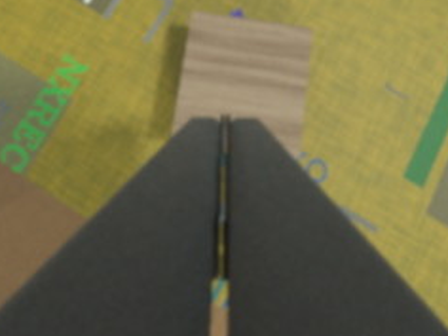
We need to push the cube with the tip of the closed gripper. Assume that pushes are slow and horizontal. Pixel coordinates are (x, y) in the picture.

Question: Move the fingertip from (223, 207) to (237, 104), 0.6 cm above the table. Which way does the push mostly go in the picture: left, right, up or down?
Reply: up

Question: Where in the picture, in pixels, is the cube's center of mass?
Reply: (242, 84)

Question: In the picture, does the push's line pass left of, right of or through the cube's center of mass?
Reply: Through it

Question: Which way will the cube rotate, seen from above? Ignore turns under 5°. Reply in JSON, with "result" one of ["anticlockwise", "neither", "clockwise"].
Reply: {"result": "neither"}
